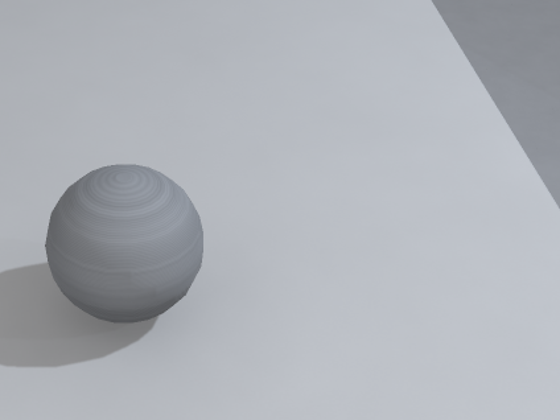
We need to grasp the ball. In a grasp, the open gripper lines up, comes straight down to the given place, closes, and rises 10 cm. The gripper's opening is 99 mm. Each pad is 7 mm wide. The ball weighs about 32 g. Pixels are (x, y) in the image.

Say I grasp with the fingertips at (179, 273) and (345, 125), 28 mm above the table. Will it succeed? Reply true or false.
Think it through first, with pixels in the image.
Way in: a finger hits the ball at (163, 255).
Answer: false
